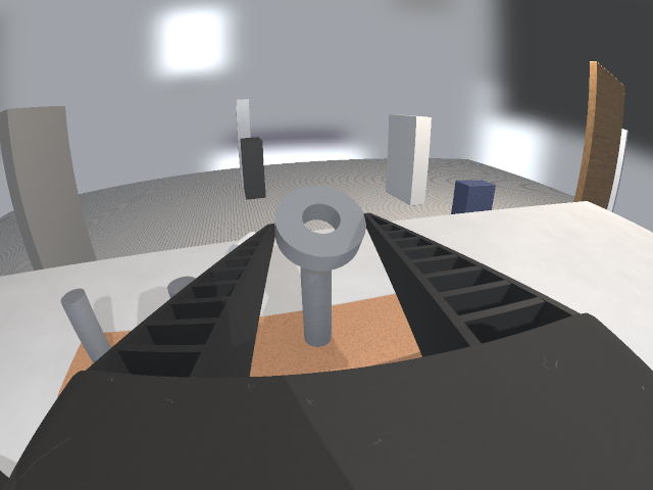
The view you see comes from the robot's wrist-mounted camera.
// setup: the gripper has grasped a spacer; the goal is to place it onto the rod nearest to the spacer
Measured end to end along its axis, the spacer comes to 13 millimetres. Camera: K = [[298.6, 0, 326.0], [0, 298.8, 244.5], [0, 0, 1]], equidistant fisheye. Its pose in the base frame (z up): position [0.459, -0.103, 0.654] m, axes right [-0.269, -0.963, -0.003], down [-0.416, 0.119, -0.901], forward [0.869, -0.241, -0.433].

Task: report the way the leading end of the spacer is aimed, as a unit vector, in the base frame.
[0.50, 0.01, -0.86]
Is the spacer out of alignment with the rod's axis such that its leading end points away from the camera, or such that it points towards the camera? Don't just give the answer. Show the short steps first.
If it were straight, the spacer would be seen about 67° from end-on
It's seen about 38° from end-on
Its upper end leans 67 - 38 = 29° towards the camera, so its leading end points away from the camera
=> away
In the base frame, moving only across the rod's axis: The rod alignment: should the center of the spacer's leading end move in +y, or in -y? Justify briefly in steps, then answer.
Move right ≈ -1.5 mm, along [-0.23, -0.97, 0.00]
Move away from the camera ≈ -6.7 mm, along [0.97, -0.23, 0.00]
y: -1.5 × -0.97 + -6.7 × -0.23 = 3.0 mm
=> +y
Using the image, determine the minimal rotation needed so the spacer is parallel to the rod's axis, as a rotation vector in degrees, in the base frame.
[0, 30, 0]
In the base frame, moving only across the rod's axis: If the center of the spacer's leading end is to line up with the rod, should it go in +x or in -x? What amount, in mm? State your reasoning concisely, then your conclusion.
Move right ≈ -1.5 mm, along [-0.23, -0.97, 0.00]
Move away from the camera ≈ -6.7 mm, along [0.97, -0.23, 0.00]
x: -1.5 × -0.23 + -6.7 × 0.97 = -6.2 mm
=> -x, 6.2 mm
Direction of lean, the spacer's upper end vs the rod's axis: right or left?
right
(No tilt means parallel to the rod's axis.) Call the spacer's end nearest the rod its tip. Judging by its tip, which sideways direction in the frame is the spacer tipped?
Left
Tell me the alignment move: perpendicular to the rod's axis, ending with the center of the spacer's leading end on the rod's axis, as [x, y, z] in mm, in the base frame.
[-6.1, 3.1, 0.0]
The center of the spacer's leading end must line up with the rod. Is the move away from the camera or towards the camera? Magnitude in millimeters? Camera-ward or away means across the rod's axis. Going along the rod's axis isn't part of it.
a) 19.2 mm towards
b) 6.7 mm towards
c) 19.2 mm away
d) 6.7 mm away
b
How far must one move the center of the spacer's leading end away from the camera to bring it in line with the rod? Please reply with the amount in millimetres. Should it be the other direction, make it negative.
-6.7
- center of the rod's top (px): [316, 267]
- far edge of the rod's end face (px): [315, 260]
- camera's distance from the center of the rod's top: 16.0 cm
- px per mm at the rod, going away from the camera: 0.9
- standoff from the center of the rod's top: 16.7 mm
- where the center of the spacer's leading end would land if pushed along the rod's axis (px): [318, 261]
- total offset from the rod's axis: 6.8 mm
